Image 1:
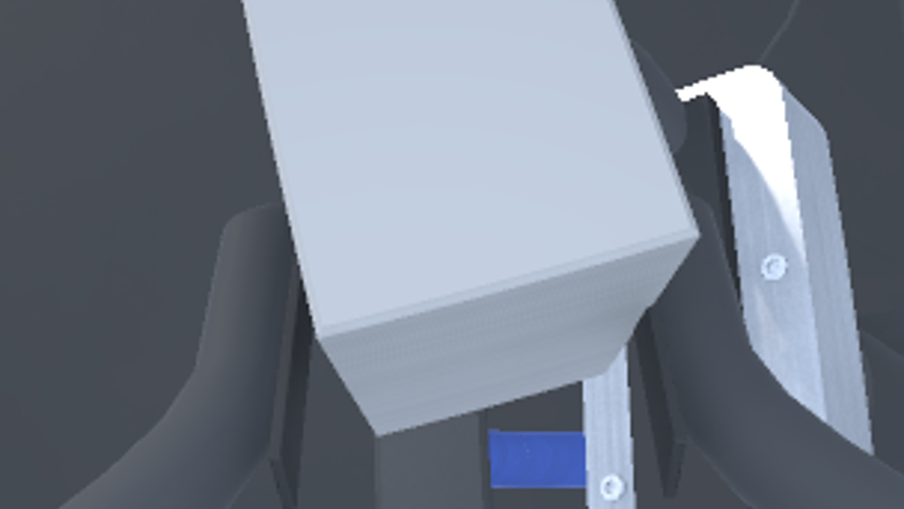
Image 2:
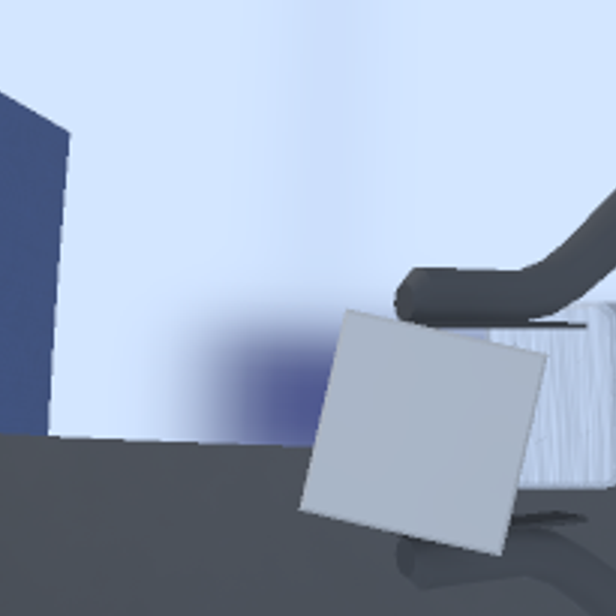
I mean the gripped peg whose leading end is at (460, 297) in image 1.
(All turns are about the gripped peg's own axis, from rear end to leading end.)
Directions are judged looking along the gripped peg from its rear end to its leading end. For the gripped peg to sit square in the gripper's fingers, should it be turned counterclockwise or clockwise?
Clockwise
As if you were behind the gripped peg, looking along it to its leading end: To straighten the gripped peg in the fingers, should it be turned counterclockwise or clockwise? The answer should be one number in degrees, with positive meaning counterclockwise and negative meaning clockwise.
-13
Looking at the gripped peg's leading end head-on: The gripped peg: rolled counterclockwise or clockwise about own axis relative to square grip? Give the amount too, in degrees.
Clockwise, 13 degrees
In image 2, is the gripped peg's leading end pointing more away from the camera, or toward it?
Toward
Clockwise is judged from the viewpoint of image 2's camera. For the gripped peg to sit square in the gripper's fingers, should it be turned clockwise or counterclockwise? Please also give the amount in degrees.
Counterclockwise, 13 degrees
